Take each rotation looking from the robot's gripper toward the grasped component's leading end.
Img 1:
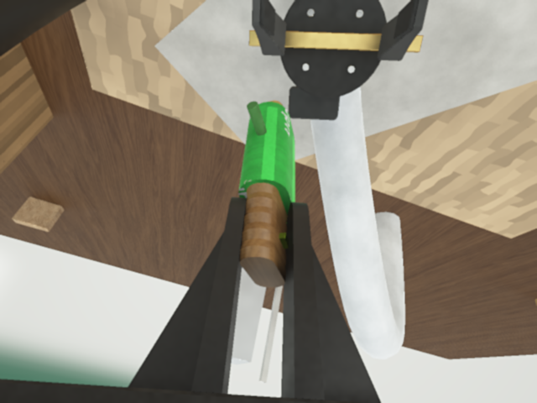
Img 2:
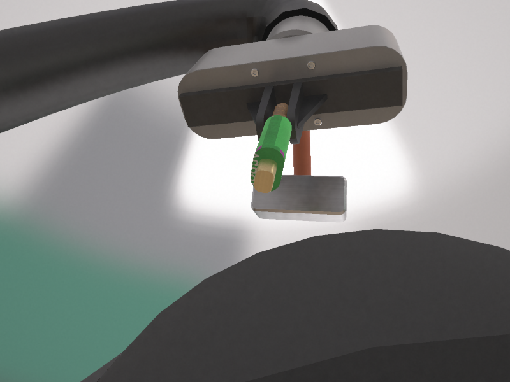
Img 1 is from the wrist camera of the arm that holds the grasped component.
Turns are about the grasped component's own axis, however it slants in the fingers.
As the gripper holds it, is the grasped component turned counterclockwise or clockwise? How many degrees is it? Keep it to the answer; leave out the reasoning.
19 degrees counterclockwise
